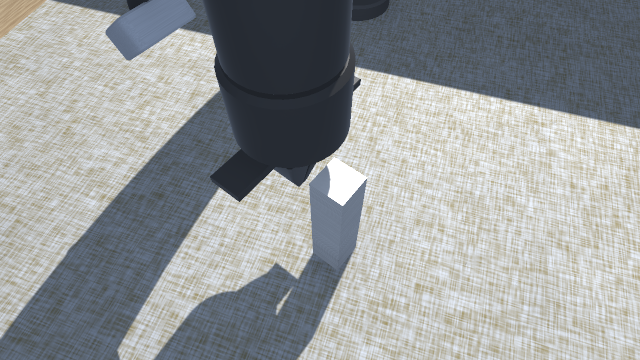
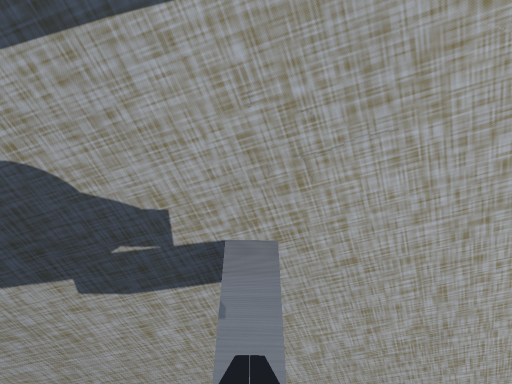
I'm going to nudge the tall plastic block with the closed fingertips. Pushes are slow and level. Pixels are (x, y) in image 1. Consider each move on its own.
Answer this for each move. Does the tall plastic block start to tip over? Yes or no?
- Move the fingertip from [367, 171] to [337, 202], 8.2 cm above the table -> Yes
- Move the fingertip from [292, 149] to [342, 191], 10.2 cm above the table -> Yes
